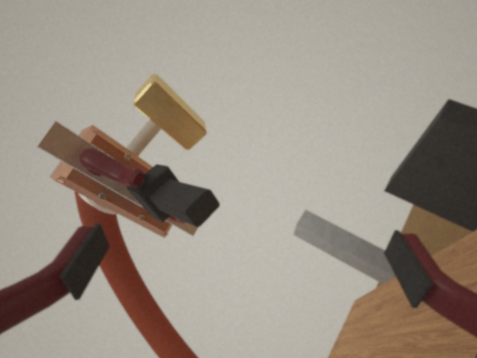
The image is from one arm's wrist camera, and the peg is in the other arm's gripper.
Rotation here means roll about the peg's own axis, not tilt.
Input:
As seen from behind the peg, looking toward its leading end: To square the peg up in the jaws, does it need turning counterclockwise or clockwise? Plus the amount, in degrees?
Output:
clockwise, 17.3 degrees
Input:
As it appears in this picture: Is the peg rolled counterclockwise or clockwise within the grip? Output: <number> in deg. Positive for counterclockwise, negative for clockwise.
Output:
-17.3
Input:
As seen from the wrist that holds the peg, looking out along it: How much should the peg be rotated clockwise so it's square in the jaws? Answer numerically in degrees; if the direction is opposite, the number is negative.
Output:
17.3
